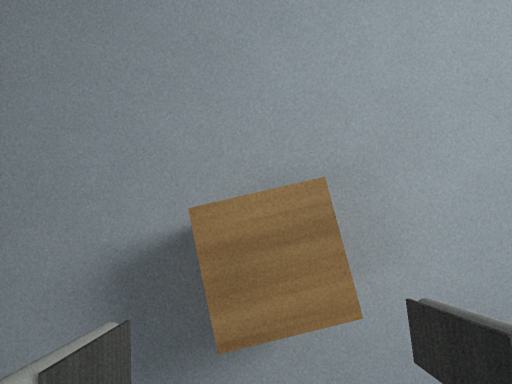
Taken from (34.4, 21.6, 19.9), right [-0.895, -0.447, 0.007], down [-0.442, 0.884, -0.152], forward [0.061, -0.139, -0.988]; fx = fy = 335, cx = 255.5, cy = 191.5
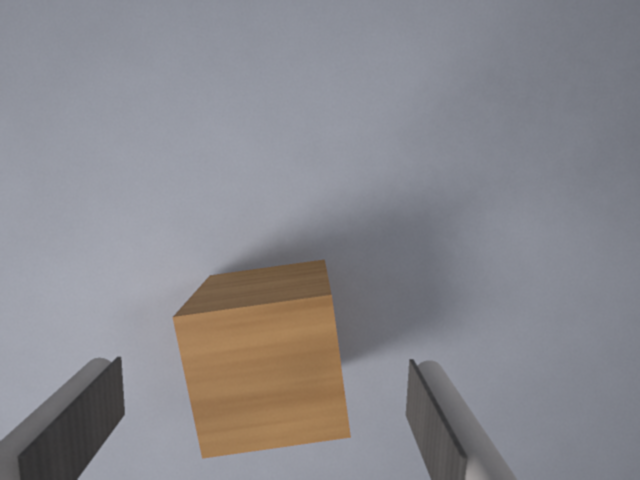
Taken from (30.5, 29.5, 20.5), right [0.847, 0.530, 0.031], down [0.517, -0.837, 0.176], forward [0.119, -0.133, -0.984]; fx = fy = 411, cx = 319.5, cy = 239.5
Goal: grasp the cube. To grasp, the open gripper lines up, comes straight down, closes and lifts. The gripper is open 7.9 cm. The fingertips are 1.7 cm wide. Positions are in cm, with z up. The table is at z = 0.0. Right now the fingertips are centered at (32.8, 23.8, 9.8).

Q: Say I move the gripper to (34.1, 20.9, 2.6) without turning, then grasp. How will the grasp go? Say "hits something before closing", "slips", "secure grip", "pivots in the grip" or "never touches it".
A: secure grip

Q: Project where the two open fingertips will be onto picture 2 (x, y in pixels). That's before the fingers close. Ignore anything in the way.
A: (190, 366) and (359, 367)

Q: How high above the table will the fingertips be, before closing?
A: 2.6 cm

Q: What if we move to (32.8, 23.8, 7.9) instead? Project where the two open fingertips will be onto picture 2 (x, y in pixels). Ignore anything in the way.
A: (149, 354) and (393, 356)

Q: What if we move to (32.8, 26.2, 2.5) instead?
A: (221, 255) and (397, 258)

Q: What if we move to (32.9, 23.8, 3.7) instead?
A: (190, 311) and (376, 314)

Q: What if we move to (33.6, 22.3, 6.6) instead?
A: (163, 382) and (379, 383)

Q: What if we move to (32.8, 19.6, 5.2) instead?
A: (127, 406) and (323, 407)

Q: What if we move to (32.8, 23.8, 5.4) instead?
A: (174, 325) and (379, 327)

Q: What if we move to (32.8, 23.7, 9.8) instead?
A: (123, 386) and (406, 388)
